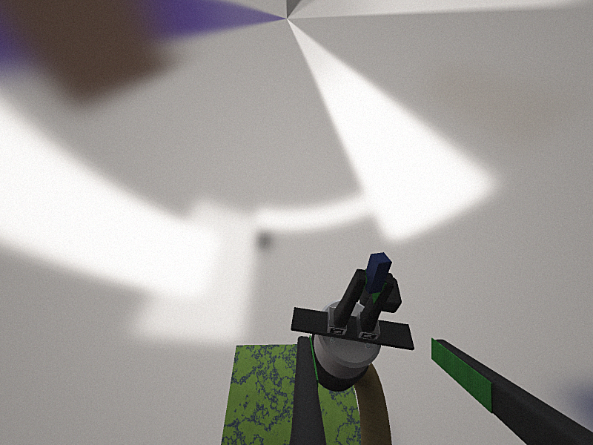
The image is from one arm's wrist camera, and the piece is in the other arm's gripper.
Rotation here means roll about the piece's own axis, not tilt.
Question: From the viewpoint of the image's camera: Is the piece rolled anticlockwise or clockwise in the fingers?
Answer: Anticlockwise

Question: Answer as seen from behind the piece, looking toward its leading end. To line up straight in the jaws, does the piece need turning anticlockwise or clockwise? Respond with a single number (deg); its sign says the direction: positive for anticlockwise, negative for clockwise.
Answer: +20
